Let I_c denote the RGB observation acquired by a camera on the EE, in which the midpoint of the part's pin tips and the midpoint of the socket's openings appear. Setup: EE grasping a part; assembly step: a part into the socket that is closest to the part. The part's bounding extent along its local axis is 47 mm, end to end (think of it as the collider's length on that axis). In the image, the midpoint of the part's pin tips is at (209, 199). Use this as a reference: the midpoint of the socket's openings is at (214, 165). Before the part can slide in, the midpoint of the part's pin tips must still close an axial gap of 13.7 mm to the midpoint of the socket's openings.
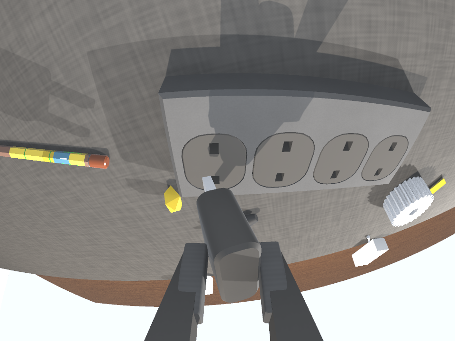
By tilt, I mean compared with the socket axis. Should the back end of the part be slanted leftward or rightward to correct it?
It should be slanted leftward.

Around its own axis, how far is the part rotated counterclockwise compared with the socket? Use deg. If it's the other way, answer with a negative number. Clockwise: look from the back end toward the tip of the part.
2.0

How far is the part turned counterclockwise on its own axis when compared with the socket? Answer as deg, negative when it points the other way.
2.0

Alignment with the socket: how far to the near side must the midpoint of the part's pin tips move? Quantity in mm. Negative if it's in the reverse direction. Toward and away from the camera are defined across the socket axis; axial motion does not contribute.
10

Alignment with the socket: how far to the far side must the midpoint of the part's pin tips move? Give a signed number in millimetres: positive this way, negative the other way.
-10

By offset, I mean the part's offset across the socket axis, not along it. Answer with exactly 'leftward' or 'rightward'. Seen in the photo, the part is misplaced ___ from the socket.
leftward

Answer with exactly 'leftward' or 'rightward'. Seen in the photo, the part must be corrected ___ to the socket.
rightward

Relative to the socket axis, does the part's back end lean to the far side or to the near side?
near side

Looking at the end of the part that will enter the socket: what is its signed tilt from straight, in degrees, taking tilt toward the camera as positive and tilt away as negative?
-15.0°
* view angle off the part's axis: 39.5 deg
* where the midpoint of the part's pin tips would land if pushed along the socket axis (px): (209, 179)
